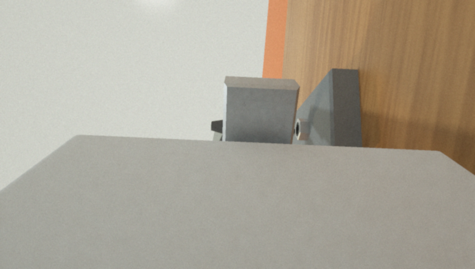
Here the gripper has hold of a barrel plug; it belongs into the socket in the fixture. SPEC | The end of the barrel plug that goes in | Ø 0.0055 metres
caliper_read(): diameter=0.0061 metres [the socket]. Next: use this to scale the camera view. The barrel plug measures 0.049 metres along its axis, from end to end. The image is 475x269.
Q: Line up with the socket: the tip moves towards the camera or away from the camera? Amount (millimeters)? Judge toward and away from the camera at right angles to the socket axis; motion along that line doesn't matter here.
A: Hard to tell from this view: somewhere between 3.0 mm towards and 8.0 mm away. I'd look again from closer, or from another side.
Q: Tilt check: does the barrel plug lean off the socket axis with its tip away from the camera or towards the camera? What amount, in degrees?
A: 0 degrees
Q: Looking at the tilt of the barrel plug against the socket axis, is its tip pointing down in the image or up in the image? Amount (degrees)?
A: down, 1 degree
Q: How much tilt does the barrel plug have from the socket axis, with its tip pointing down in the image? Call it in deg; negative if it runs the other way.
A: 1
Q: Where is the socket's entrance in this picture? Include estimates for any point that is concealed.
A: (297, 129)
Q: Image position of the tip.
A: (294, 131)
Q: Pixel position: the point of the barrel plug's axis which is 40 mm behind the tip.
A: (227, 126)
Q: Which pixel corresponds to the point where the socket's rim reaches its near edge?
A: (298, 129)
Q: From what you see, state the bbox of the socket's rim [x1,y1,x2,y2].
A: [296, 124, 298, 134]
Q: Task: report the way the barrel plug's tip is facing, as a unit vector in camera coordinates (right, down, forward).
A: [1.00, 0.07, 0.01]
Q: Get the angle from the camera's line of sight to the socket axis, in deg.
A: 77 degrees
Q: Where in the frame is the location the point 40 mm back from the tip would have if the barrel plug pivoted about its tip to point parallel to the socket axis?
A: (226, 128)
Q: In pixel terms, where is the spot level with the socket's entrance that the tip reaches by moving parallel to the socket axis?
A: (296, 131)
